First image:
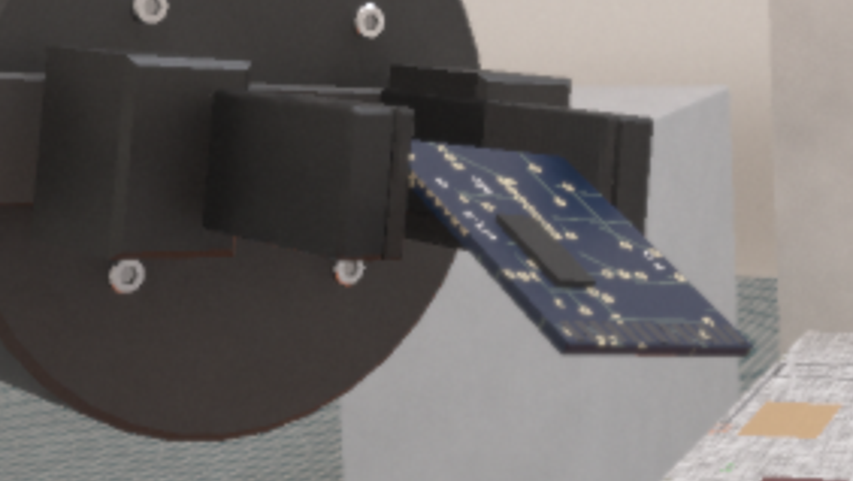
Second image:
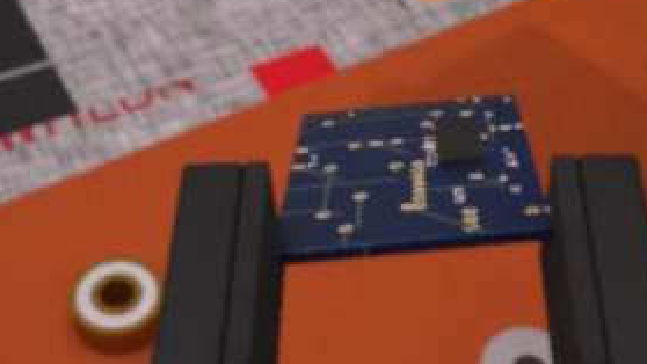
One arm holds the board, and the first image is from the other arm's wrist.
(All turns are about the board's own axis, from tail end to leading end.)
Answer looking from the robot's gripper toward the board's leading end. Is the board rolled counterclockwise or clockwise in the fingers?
counterclockwise
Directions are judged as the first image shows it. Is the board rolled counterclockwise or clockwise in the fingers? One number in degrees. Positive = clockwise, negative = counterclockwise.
5
